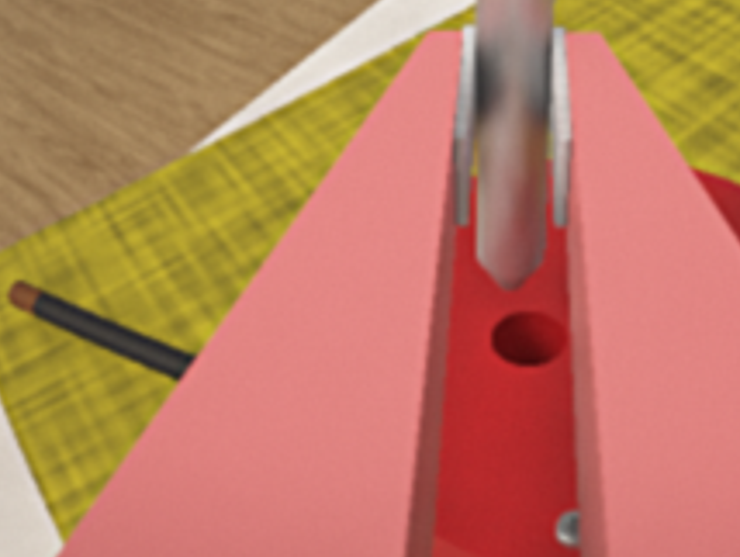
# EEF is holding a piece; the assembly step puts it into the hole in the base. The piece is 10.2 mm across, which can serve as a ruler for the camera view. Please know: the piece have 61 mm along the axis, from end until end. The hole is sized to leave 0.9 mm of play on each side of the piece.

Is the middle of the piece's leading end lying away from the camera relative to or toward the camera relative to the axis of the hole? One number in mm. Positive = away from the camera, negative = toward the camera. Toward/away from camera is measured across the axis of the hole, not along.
3.0

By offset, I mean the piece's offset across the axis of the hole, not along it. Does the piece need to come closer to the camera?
Yes.

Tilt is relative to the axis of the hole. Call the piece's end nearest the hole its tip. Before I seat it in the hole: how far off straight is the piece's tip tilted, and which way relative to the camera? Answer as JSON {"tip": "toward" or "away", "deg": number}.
{"tip": "toward", "deg": 3}

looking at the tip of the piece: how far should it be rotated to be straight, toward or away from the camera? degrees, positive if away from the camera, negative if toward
+3°

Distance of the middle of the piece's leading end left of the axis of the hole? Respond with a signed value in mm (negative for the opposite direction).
2.8

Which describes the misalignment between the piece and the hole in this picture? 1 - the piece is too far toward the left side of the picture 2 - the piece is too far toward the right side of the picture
1

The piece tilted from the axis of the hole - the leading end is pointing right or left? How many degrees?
1° left

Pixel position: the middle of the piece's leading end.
[510, 282]

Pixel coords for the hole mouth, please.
[528, 338]

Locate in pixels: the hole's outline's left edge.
[490, 338]

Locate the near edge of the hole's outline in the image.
[528, 367]

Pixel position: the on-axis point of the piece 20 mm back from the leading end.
[512, 179]

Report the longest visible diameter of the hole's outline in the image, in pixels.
77

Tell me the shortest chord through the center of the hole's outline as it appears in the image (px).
56

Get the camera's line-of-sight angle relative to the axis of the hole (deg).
41

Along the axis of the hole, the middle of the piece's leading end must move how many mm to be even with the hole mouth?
9.7 mm

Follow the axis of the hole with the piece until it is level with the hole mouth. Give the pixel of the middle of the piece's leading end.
[510, 324]

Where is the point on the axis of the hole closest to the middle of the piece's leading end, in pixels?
[529, 296]

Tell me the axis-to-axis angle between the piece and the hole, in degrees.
3
